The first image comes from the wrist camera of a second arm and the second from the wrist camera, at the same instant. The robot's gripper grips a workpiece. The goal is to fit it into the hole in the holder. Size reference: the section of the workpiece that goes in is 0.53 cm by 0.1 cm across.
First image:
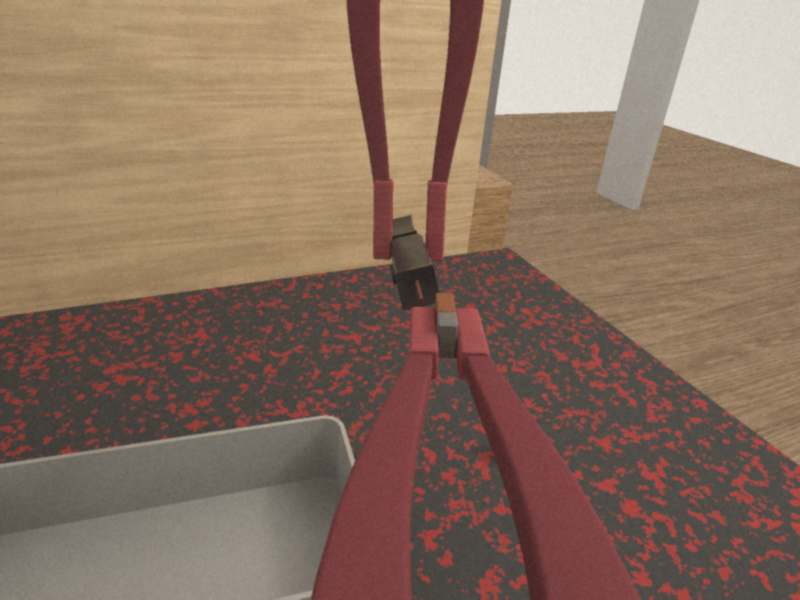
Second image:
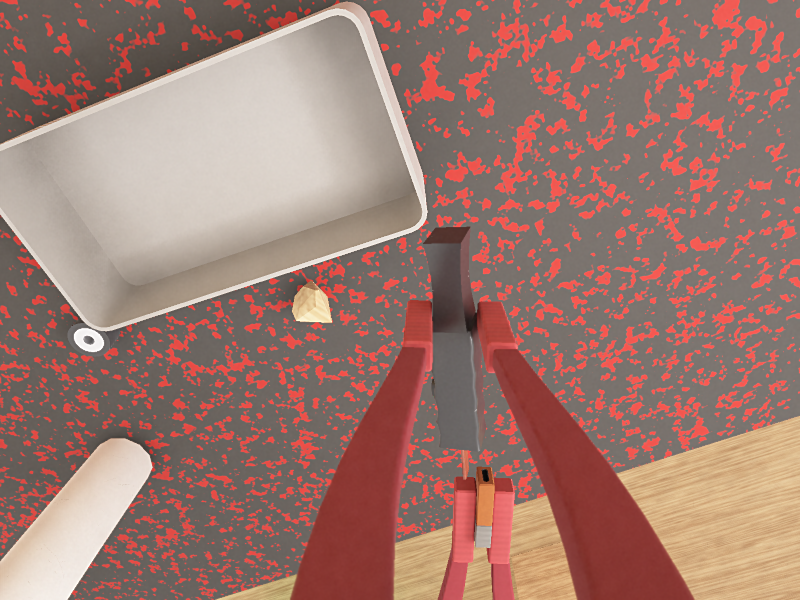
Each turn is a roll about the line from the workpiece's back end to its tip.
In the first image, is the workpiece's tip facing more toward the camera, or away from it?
Toward
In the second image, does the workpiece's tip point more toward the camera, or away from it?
Away
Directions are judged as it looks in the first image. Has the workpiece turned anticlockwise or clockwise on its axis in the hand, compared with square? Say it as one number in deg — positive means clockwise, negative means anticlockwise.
-13.6
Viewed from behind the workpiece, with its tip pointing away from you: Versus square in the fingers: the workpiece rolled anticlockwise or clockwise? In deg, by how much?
Clockwise, 13.6°
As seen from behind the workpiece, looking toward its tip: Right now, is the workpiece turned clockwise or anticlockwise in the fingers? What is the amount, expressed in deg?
Clockwise, 13.6°
